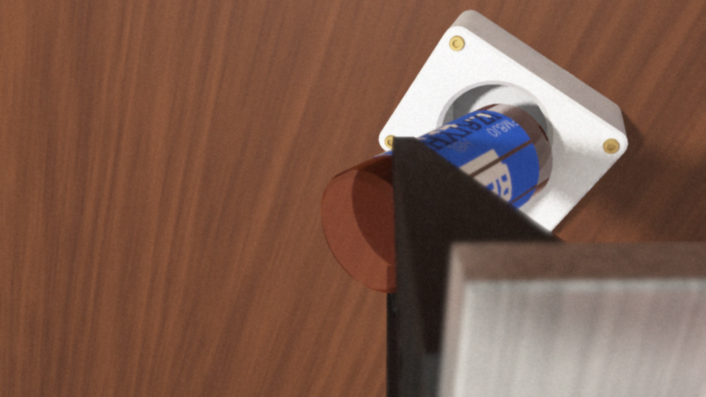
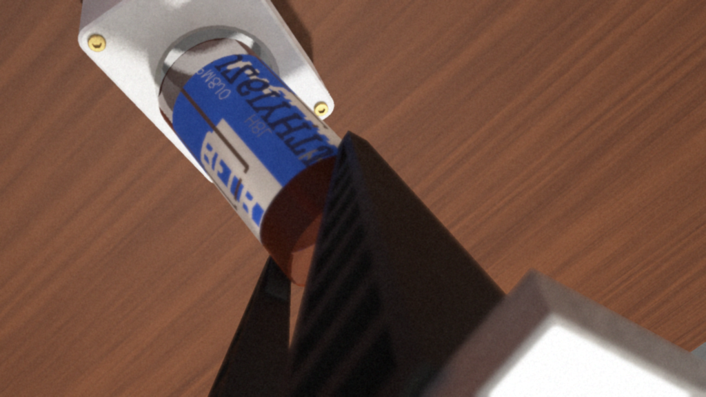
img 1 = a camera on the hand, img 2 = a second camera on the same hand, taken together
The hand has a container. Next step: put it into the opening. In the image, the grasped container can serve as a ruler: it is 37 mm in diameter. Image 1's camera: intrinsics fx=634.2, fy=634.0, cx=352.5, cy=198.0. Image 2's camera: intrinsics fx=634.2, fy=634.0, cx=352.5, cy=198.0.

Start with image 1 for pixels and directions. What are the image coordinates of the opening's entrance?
[492, 137]

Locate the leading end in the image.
[506, 152]

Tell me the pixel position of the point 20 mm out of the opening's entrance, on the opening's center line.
[486, 157]

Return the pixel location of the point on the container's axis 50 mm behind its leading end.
[424, 200]

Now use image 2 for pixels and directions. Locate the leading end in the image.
[207, 84]

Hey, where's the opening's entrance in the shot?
[219, 84]

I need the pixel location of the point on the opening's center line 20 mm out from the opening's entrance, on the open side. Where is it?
[226, 112]

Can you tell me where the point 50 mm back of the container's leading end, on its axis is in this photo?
[290, 178]

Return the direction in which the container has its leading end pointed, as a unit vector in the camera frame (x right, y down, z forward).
[-0.60, -0.64, 0.48]

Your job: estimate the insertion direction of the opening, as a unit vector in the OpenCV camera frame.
[-0.28, -0.58, 0.76]

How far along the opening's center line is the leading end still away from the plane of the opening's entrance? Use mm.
8.6 mm

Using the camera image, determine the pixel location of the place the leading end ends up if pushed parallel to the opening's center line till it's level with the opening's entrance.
[205, 73]

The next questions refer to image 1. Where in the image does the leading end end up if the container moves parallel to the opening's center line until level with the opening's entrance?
[508, 144]

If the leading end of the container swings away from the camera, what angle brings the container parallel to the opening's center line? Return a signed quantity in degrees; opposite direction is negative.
4

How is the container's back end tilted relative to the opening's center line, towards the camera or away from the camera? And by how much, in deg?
away, 4°

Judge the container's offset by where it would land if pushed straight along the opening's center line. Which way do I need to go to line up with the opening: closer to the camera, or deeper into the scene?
Closer to the camera.

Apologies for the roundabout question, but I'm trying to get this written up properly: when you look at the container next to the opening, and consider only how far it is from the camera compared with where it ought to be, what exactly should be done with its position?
Move it closer to the camera

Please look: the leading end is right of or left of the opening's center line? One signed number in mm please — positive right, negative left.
6.3

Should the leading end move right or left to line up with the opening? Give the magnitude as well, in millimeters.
left, 6.3 mm
